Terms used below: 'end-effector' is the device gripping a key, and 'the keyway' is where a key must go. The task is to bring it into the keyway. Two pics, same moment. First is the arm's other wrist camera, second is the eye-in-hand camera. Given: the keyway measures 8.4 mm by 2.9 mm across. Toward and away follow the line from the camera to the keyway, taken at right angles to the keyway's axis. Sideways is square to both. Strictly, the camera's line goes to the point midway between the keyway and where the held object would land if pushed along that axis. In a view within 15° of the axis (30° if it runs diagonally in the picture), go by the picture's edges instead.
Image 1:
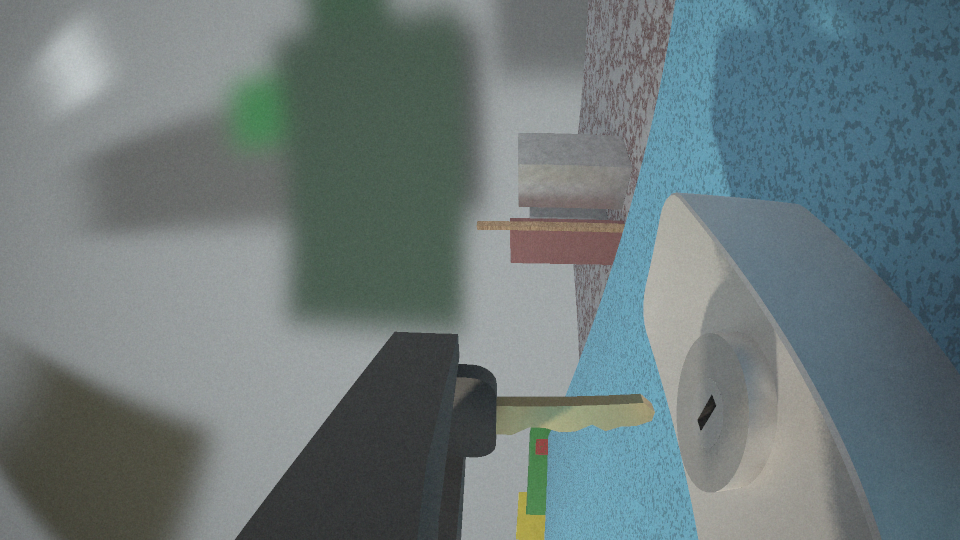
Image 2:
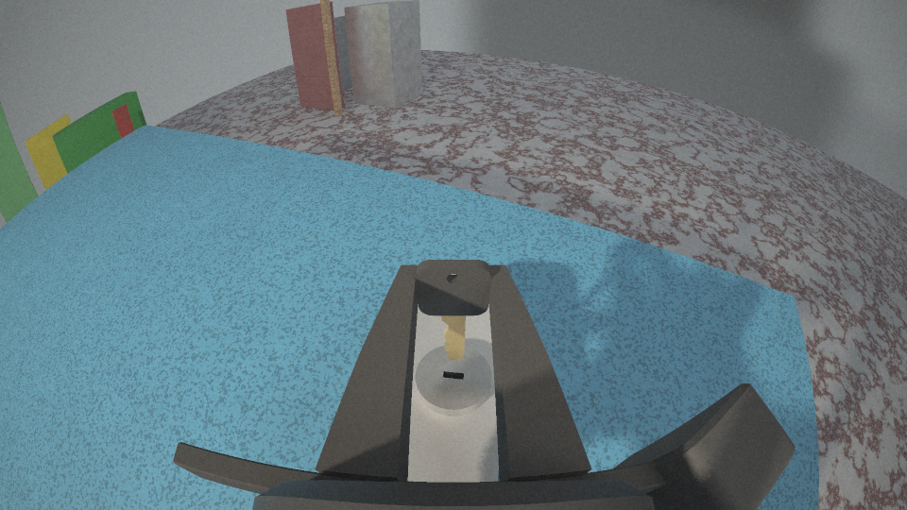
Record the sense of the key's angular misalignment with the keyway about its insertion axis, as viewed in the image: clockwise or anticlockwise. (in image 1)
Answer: anticlockwise

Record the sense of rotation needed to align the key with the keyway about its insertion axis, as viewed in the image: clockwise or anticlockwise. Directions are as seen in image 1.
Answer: clockwise

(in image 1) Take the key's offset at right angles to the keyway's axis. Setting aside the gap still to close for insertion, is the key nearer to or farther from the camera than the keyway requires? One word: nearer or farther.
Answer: farther

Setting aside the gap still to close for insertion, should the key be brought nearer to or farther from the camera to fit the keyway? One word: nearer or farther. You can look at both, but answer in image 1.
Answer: nearer

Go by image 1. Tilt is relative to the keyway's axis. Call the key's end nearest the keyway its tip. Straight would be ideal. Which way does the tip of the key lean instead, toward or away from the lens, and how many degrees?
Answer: Away from the lens, 2°

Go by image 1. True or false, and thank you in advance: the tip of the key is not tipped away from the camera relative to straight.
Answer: False

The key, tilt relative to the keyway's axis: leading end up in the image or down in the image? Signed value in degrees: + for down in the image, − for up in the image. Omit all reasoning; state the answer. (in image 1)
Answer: -1

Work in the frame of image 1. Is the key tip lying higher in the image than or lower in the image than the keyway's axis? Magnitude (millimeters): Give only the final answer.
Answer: 1 mm higher
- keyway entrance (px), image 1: [706, 413]
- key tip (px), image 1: [651, 412]
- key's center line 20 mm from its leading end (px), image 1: [548, 416]
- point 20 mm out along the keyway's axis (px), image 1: [609, 419]
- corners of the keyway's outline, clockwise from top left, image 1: [712, 393], [716, 405], [700, 431], [697, 419]
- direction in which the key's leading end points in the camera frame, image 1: [1.00, 0.01, -0.07]
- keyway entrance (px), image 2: [453, 375]
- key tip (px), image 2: [453, 357]
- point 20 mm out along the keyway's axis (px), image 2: [452, 348]
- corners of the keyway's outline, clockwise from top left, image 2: [443, 371], [464, 373], [463, 379], [442, 377]
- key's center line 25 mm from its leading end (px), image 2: [453, 319]
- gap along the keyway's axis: 11 mm
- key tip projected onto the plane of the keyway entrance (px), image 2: [453, 372]
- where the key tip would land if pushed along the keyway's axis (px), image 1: [704, 408]
